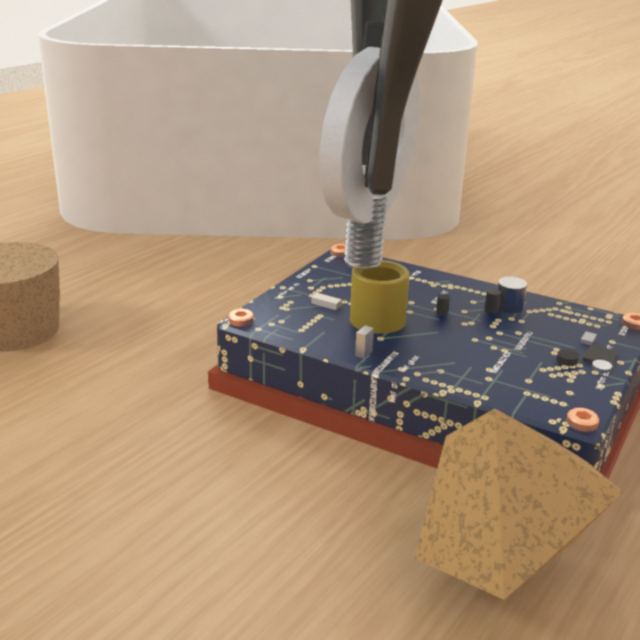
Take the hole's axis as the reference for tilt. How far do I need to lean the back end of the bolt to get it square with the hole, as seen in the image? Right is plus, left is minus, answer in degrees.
-1.5°

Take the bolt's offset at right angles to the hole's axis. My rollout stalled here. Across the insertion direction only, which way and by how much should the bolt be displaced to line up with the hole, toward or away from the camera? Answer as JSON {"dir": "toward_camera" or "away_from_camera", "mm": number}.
{"dir": "toward_camera", "mm": 1.2}

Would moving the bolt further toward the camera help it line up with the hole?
Yes

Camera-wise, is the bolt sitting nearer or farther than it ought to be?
farther

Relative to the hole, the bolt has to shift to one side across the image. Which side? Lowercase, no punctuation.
right

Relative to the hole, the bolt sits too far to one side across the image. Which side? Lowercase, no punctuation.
left

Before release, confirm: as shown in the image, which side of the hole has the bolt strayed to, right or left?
Left
